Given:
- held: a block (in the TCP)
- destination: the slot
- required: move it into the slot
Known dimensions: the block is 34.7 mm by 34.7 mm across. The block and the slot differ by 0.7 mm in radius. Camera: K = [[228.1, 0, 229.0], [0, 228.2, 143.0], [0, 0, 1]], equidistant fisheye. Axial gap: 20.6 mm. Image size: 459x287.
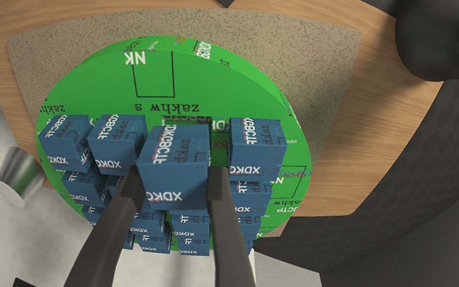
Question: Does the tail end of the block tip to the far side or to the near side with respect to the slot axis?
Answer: near side
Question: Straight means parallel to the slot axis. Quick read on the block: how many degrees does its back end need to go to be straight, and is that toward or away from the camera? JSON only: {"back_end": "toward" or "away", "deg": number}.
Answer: {"back_end": "away", "deg": 6.7}
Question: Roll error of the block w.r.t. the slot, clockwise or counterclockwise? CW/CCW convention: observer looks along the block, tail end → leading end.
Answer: counterclockwise
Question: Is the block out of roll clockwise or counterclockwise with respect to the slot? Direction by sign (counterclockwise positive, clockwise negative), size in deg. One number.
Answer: 3.7
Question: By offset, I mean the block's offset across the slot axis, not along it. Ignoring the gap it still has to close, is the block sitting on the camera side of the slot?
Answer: Yes
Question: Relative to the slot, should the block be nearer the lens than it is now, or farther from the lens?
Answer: Farther
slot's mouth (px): [187, 136]
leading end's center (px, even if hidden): [183, 147]
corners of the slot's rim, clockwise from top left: [161, 115], [212, 116], [211, 154], [166, 153]
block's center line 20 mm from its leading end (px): [179, 167]
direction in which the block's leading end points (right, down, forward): [-0.05, -0.56, 0.83]
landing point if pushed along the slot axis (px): [186, 128]
